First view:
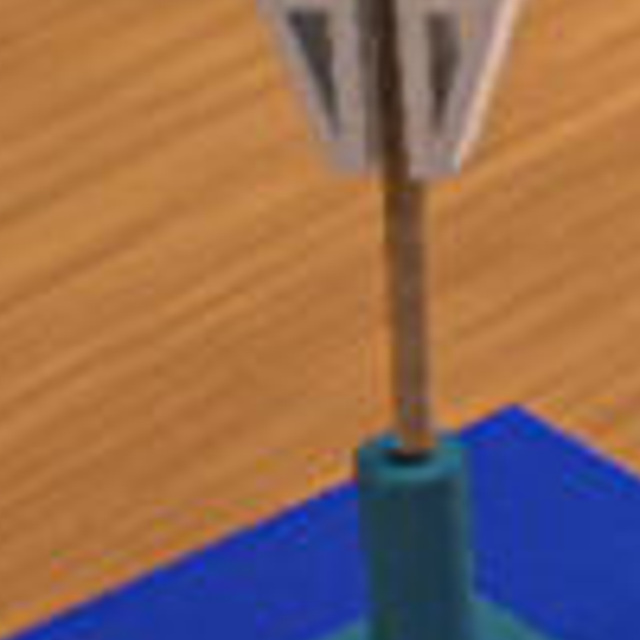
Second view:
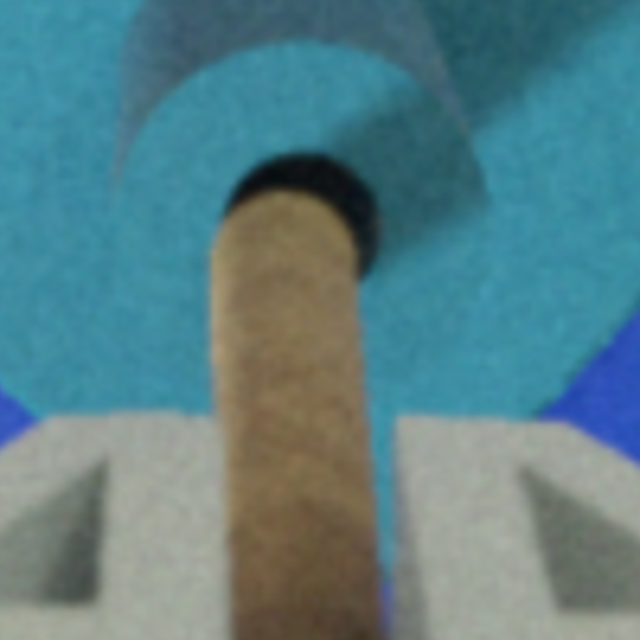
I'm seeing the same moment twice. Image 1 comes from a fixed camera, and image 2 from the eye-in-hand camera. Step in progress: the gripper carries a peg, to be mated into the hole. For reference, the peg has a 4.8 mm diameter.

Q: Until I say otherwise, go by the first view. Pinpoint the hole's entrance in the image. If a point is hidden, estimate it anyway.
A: (408, 454)

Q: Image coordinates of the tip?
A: (414, 448)

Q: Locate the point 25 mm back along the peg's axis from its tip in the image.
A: (406, 246)

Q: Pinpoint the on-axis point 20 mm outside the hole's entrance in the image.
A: (395, 304)

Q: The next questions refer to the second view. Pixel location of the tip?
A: (282, 255)

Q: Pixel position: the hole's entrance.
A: (301, 230)

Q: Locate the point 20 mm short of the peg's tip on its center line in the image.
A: (293, 461)

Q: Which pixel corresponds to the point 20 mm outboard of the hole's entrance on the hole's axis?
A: (320, 350)

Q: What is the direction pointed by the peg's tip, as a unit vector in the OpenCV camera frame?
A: [0.00, -0.24, 0.97]

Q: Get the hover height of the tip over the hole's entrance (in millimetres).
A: 0 mm

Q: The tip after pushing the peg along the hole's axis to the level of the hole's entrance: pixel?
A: (282, 253)

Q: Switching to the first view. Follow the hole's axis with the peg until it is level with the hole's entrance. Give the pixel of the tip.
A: (415, 451)

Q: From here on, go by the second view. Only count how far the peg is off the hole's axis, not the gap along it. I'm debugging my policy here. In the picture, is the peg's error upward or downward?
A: Downward

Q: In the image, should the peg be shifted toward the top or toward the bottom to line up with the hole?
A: Toward the top

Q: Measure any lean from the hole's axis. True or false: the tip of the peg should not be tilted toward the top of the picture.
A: True

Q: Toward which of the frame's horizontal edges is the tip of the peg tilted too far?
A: Toward the top edge
